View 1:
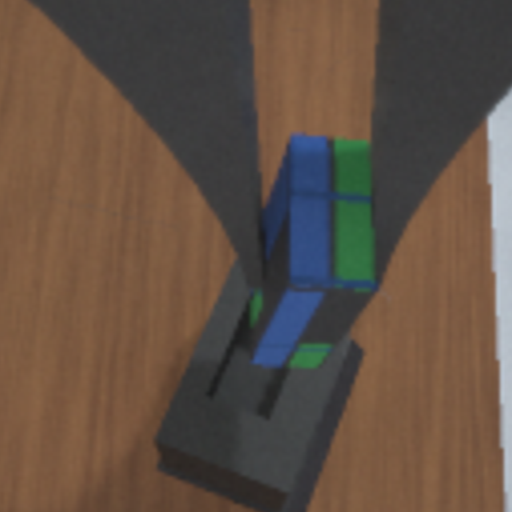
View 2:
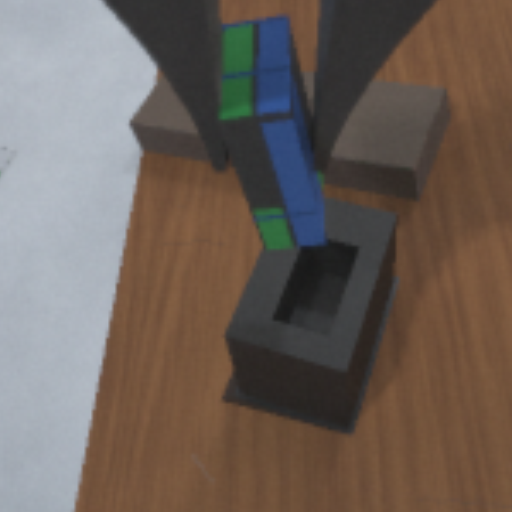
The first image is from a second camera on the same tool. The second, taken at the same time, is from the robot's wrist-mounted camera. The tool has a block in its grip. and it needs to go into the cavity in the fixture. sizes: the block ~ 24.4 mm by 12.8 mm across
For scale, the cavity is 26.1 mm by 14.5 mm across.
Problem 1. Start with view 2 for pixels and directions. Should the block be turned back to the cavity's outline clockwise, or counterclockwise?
clockwise
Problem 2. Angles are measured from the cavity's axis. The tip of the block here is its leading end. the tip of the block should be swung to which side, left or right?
left
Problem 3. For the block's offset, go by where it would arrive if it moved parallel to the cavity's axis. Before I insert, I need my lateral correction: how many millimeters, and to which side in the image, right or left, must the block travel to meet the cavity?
3.4 mm, right
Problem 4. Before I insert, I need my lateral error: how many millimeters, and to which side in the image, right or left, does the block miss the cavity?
3.4 mm, left
